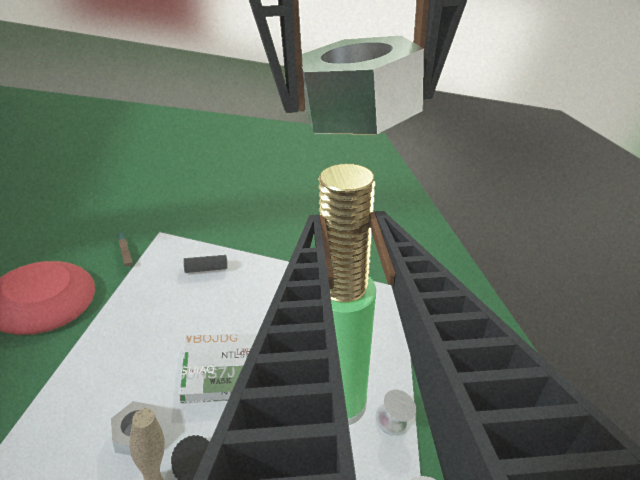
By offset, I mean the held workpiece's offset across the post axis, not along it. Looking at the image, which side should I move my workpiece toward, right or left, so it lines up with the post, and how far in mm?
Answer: Left, 4.0 mm
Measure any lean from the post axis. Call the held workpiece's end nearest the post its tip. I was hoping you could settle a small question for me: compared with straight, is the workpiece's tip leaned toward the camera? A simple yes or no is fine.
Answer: No
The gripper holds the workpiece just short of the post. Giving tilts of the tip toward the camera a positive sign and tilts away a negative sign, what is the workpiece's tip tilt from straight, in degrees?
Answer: -2°
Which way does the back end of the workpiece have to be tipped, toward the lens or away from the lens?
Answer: Away from the lens
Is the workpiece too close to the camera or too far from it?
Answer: Too close
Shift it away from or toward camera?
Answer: Away
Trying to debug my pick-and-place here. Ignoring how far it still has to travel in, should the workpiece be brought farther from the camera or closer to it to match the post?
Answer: Farther
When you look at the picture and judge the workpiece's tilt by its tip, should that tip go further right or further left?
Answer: The tip should go further left.
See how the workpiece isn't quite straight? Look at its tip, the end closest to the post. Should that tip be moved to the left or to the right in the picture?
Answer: Left
